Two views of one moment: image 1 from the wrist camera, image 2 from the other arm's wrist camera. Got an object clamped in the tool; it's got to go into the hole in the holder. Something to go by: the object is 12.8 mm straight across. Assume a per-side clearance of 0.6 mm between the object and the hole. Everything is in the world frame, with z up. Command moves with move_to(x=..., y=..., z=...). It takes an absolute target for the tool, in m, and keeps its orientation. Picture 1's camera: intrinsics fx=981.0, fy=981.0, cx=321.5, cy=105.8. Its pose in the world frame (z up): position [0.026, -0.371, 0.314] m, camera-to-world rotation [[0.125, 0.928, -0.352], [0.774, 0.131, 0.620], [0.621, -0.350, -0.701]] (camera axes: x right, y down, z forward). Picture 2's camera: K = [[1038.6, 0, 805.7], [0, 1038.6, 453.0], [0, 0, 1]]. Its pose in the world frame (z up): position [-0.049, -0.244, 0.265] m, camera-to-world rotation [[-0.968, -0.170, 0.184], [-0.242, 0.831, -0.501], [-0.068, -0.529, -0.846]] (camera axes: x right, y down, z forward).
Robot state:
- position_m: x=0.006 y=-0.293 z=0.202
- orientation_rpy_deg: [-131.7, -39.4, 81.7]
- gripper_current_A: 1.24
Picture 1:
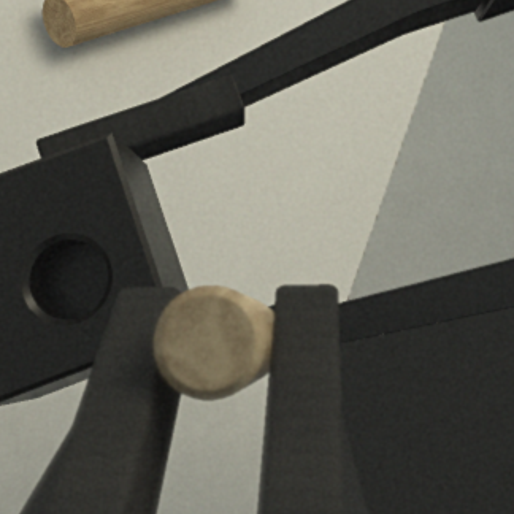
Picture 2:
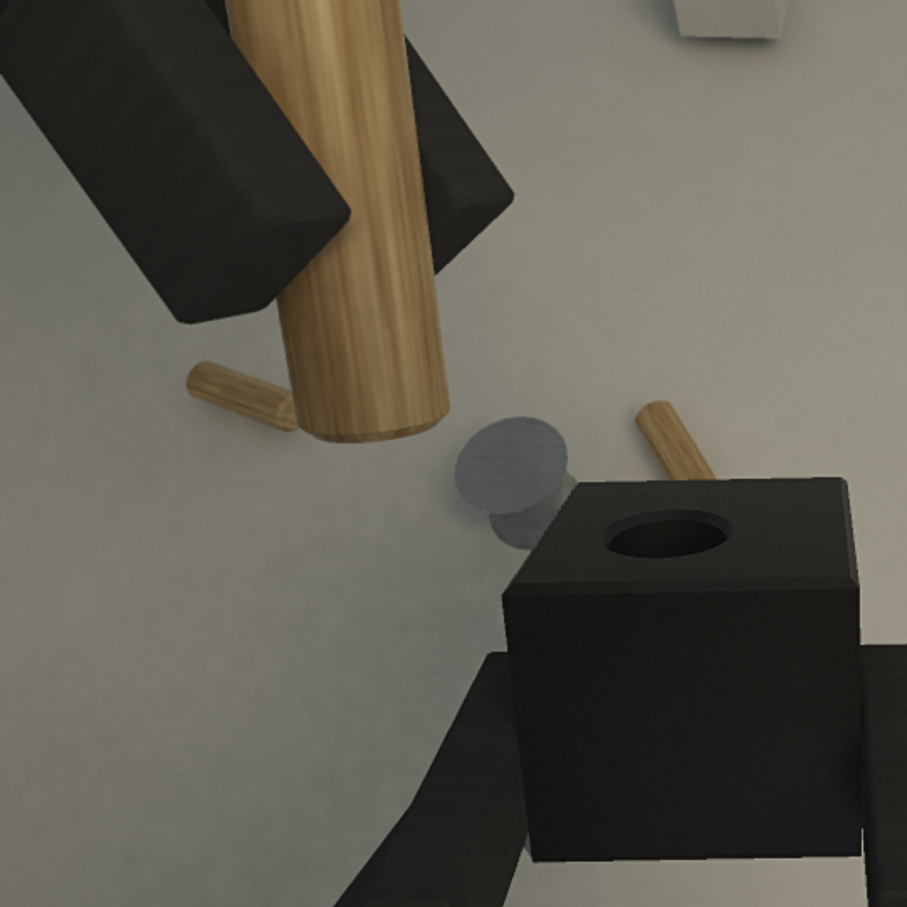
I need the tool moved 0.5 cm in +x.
move_to(x=0.011, y=-0.293, z=0.202)
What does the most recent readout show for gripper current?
1.24 A
